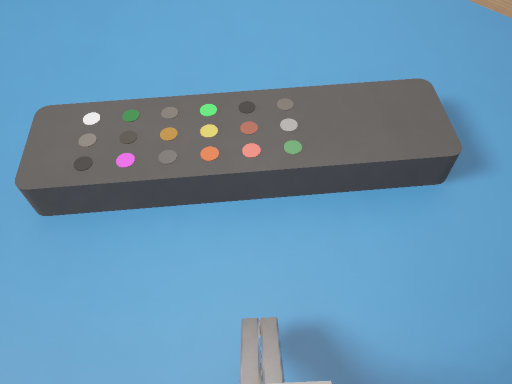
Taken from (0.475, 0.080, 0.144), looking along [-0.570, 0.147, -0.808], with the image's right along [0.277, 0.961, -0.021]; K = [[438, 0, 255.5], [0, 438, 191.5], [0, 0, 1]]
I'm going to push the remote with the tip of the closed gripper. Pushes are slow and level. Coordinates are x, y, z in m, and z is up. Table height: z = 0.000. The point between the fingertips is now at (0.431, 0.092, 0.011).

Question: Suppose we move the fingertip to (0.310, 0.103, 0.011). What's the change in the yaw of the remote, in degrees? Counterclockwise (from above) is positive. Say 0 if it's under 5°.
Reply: -35

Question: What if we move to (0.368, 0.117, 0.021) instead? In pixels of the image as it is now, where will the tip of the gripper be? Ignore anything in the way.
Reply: (276, 141)

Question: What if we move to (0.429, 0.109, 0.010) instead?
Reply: (309, 305)
